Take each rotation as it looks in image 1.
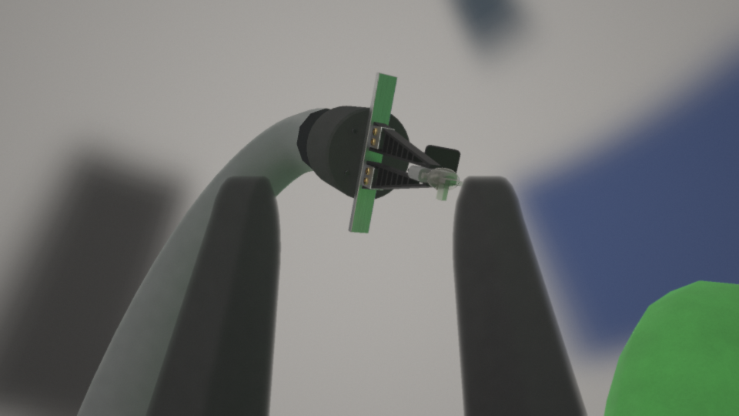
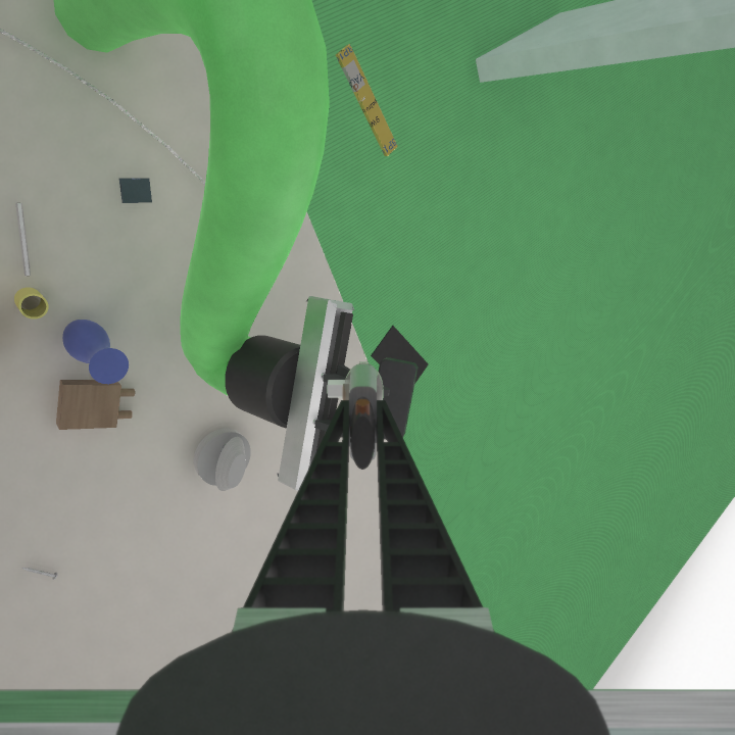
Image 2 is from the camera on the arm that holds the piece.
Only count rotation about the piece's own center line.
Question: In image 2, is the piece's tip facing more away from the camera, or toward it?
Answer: away
